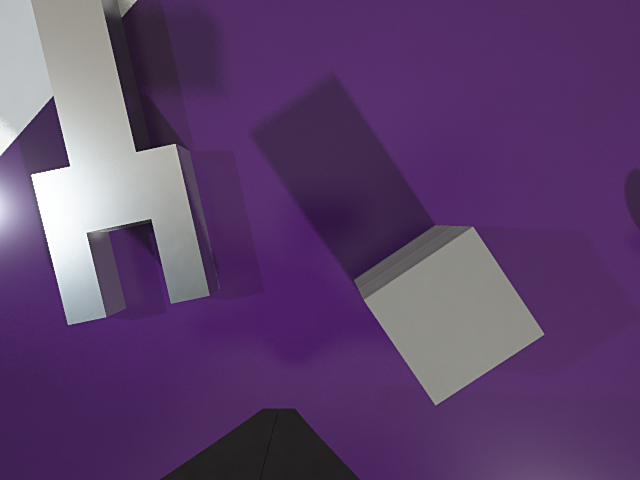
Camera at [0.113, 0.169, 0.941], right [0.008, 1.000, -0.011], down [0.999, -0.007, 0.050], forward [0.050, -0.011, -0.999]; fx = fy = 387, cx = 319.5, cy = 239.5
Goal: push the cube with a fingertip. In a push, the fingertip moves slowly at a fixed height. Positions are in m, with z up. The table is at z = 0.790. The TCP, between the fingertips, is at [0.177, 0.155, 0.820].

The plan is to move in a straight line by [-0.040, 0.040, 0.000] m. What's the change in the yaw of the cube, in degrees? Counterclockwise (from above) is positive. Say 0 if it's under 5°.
-30

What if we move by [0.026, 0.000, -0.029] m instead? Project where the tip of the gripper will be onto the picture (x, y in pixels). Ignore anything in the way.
[288, 446]
